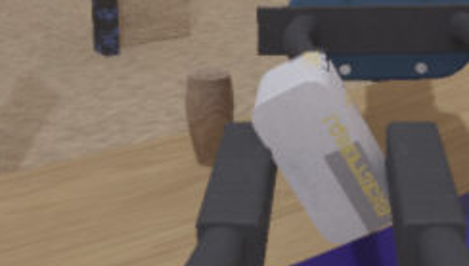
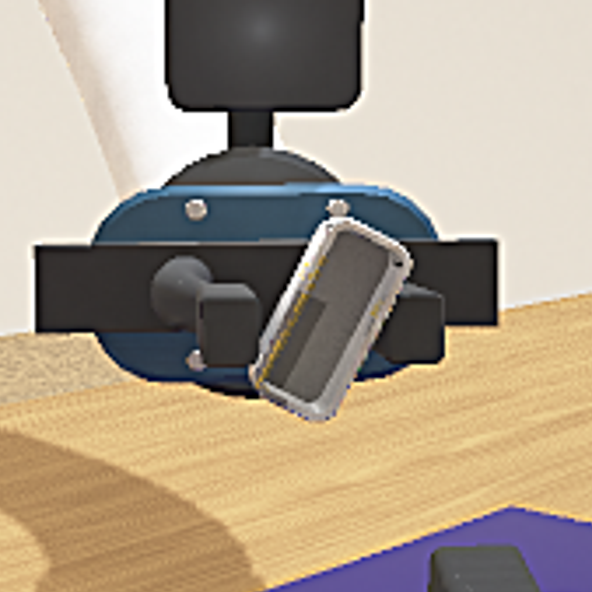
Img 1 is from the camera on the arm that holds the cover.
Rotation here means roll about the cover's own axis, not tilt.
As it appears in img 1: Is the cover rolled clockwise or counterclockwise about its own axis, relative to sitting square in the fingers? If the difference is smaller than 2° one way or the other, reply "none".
counterclockwise

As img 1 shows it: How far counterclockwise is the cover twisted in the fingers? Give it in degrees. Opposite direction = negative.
28

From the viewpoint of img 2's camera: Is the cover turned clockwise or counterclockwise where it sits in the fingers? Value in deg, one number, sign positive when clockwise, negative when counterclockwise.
28

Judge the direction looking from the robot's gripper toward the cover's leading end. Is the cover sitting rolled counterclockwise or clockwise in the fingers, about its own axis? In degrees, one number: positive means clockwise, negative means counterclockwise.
-28
